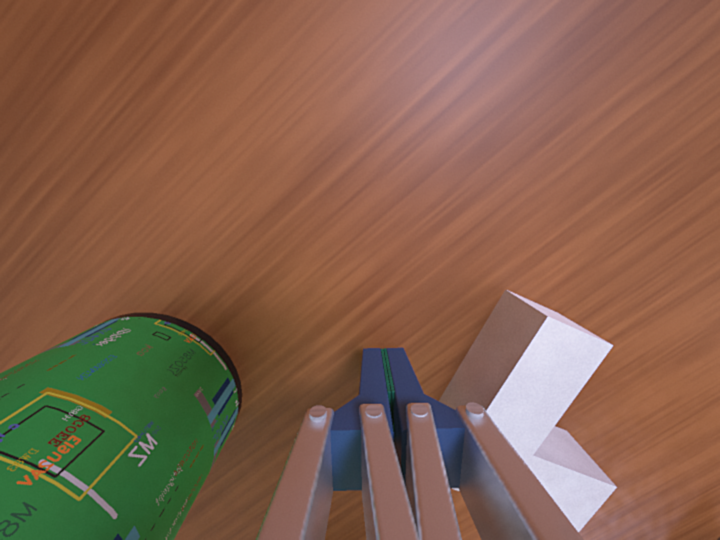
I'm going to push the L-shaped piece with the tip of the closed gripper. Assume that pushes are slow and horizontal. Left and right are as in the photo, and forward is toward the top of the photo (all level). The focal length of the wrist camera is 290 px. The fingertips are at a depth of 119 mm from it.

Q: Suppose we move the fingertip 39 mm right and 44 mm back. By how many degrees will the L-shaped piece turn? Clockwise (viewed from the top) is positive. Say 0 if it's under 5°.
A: -34

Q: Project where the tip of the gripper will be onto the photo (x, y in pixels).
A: (469, 455)

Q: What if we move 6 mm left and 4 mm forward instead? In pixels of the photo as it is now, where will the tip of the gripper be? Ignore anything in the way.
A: (367, 362)
